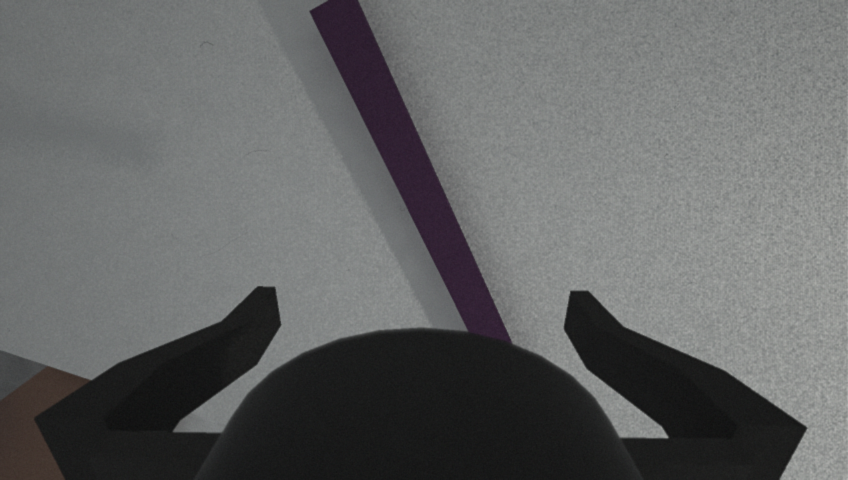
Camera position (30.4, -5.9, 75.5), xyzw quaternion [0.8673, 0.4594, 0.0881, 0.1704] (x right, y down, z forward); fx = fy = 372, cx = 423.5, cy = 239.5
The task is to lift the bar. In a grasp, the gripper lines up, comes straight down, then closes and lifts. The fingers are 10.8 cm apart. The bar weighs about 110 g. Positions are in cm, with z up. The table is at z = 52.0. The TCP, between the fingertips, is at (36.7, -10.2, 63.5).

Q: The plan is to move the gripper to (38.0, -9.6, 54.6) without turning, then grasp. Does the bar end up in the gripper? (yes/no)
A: no

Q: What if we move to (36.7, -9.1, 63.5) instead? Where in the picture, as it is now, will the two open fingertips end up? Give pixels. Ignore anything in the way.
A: (300, 292) and (593, 296)

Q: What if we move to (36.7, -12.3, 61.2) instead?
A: (263, 300) and (506, 303)

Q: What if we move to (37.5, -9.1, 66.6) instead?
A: (287, 364) and (650, 368)

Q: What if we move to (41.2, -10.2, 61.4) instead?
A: (362, 350) and (593, 353)

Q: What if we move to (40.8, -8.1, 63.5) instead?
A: (389, 355) and (661, 358)

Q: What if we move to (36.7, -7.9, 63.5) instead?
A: (326, 275) and (625, 279)

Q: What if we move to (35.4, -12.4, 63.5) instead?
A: (212, 309) and (498, 313)

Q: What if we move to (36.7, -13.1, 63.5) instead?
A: (224, 341) and (500, 345)
